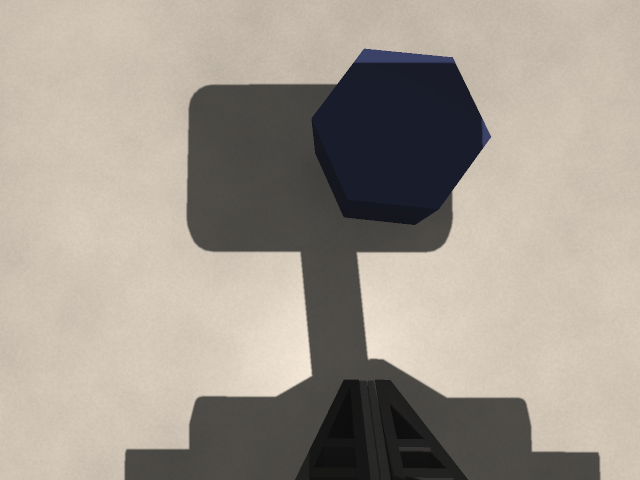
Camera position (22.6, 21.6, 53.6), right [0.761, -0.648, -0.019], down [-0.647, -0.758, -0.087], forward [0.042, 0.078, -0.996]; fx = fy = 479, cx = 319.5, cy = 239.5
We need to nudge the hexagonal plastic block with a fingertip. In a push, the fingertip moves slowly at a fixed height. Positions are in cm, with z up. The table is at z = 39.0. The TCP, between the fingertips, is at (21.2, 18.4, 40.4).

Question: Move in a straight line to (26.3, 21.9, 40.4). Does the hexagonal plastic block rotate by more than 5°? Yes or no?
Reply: Yes

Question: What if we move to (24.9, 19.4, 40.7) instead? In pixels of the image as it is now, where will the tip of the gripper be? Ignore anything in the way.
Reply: (447, 291)

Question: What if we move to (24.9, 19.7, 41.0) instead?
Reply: (443, 280)
